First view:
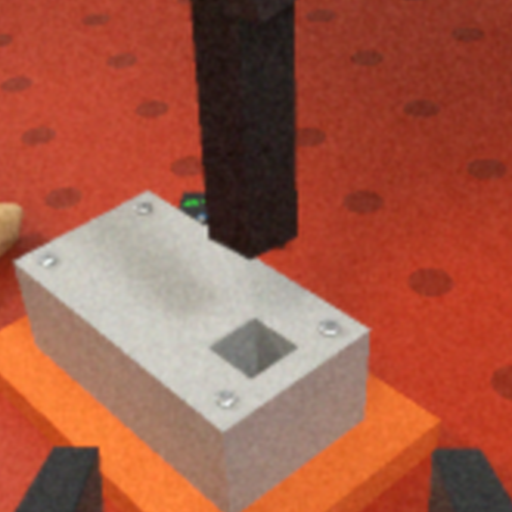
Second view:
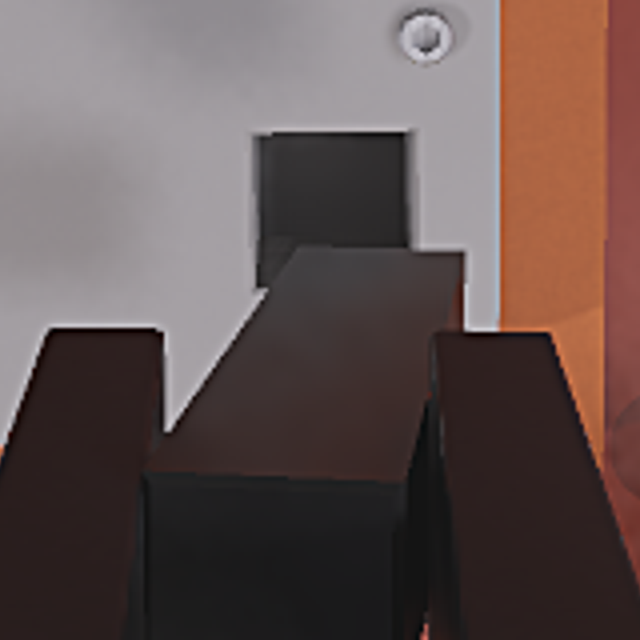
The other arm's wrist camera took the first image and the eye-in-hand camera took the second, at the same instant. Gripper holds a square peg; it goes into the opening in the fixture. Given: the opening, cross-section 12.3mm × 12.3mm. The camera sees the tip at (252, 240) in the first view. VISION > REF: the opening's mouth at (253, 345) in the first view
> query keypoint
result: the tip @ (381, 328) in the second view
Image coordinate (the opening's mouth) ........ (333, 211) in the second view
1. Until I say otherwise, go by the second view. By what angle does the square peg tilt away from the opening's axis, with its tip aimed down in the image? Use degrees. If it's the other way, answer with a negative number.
5
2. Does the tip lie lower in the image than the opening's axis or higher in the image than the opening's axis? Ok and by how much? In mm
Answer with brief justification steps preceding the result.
Tip at (381, 328), opening at (333, 211)
Gap along the axis ≈ 27.1 mm
Pushed straight in, it lands at (370, 228)
Its miss has a component of 16.4 px down in the image
Scale that way ≈ 12.65 px/mm
Offset = 16.4 / 12.65 = 1.3 mm
Answer: lower, 1.3 mm
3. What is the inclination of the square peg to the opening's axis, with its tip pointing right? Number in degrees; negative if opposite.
6
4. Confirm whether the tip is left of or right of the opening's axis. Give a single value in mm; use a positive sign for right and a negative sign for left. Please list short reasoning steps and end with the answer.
Tip at (381, 328), opening at (333, 211)
Gap along the axis ≈ 27.1 mm
Pushed straight in, it lands at (370, 228)
Its miss has a component of 37.6 px right
Scale that way ≈ 13.07 px/mm
Offset = 37.6 / 13.07 = 2.9 mm
Answer: 2.9
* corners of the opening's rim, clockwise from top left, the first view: (208, 345), (255, 316), (298, 345), (251, 377)
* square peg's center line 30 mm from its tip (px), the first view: (244, 63)
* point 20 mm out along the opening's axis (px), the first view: (249, 262)
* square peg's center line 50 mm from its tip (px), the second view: (296, 543)
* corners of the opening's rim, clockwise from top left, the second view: (251, 134), (413, 131), (414, 288), (254, 289)
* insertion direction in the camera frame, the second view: [0.08, -0.20, 0.98]
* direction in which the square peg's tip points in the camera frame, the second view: [0.19, -0.11, 0.98]
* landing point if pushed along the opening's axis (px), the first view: (258, 356)
